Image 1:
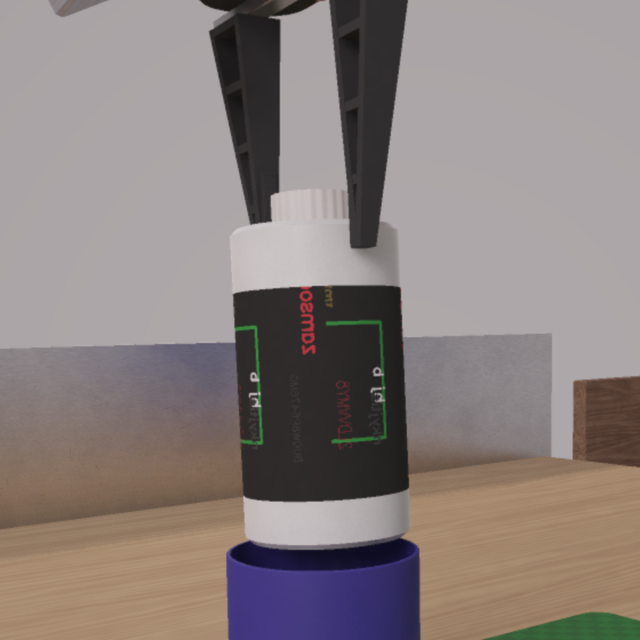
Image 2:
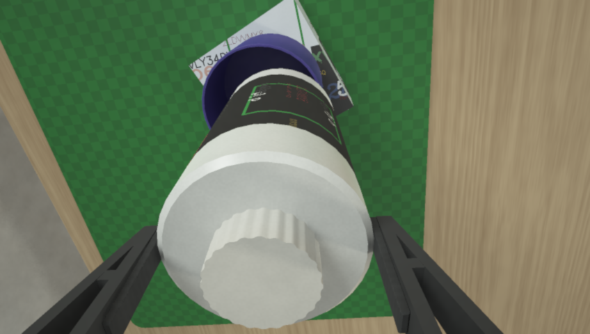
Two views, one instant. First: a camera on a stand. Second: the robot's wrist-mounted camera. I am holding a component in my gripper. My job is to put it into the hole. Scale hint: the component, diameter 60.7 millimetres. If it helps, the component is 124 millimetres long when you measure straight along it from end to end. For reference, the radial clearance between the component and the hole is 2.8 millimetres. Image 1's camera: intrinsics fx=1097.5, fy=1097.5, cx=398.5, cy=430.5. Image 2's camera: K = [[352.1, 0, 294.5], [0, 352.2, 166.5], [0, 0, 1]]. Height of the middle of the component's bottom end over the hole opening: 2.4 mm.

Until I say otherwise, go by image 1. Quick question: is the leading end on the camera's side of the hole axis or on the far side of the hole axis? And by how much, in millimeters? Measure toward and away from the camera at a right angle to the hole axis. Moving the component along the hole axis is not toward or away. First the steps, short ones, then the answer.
Image 1: leading end at [328, 535], hole at [323, 549]
Image 2: leading end at [280, 122], hole at [262, 108]
Let g be the gap along the axis, d the offset away from image 1's camera, and s the offset to the right in image 1
s ≈ 2.1 mm
In image 1 it looks 5.0 mm out along the axis: 0.98 g + 0.21 d = 5.0
In image 2 it looks 12.4 mm across the axis (right is positive): 1.0 d - 0.04 s = 12.4
Solving: g = 2.4 mm, d = 12.5 mm
So: Far side, 12.5 mm
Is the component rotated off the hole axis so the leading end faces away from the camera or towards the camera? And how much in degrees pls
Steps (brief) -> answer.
If it were straight, the component would be seen about 79° from end-on
It's seen about 81° from end-on
Its rear end leans 81 - 79 = 2° away from the camera, so its leading end points towards the camera
So: Towards, 2°
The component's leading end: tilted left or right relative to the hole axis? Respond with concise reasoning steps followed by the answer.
Leading end at [328, 535]
50 mm back along its center line: [322, 400]
If it were straight, that would be at [326, 400]
The difference has a component of 4.0 px left
At about 2.75 px/mm, that's 4.0 / 2.75 = 1.5 mm
Its rear end leans asin(1.5 / 50) = 2° that way, so its leading end points right
So: Right
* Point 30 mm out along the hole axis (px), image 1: [321, 466]
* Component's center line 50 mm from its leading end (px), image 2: [276, 160]
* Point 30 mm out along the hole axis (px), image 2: [254, 126]
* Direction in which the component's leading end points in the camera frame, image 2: [0.00, -0.44, 0.90]
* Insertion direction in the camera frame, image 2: [0.05, -0.44, 0.89]
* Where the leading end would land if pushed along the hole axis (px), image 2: [281, 121]
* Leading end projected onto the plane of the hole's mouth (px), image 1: [328, 542]
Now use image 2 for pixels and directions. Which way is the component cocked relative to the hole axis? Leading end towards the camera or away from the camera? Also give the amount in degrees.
Away, 1°
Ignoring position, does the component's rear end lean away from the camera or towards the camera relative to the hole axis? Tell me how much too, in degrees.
Towards, 1°
